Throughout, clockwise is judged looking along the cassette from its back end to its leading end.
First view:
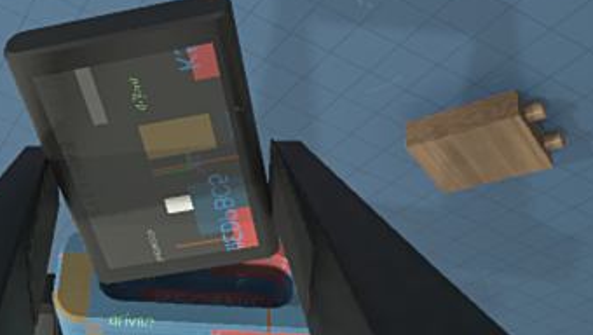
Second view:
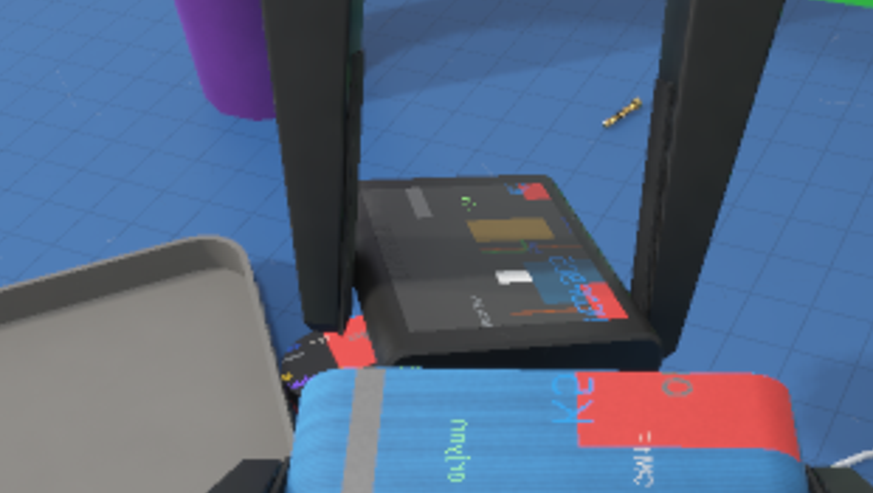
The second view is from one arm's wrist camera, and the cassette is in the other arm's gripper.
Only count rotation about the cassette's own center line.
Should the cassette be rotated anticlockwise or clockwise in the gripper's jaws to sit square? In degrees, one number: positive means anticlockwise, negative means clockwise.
2.1
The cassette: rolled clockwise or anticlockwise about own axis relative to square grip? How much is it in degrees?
Clockwise, 2.1°
